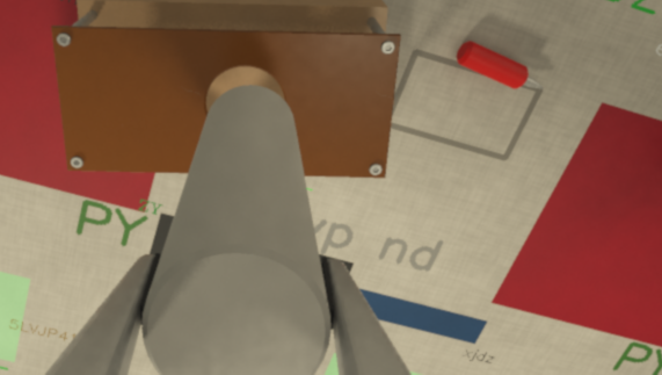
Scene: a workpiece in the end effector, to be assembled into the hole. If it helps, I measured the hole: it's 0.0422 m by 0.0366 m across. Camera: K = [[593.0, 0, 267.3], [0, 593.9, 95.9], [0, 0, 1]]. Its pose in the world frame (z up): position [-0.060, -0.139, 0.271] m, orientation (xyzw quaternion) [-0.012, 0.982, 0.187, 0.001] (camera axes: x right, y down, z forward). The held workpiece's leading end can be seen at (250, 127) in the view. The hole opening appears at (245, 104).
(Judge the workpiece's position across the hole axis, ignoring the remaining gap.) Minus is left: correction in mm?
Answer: -3.0 mm

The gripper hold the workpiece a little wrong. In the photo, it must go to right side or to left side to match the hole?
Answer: Left side

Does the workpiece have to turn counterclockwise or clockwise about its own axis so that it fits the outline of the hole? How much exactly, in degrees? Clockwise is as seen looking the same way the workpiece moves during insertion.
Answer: 0 degrees

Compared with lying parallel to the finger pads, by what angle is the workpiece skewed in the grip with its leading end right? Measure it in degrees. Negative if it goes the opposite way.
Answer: -1

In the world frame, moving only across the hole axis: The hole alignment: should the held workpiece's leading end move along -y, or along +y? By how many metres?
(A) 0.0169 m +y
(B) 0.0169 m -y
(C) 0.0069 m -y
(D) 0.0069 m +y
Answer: D
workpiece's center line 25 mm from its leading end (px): (248, 148)
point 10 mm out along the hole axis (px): (244, 113)

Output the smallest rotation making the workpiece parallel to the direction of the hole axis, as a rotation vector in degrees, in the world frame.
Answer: [-8, 1, 0]
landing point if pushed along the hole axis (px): (253, 91)

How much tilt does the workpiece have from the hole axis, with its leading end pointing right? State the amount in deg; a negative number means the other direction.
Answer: 0

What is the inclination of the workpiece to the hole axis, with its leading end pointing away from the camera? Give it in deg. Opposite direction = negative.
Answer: 8

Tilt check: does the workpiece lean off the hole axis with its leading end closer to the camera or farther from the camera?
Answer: farther
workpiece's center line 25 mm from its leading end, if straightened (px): (247, 157)

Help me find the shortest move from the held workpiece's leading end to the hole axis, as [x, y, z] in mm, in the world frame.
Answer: [3.6, 6.9, 0.0]

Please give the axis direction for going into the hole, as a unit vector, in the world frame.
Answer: [0.00, 0.00, -1.00]

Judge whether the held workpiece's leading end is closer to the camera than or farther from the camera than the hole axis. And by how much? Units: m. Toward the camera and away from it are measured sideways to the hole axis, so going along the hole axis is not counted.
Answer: 0.0071 m closer
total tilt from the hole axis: 8 degrees
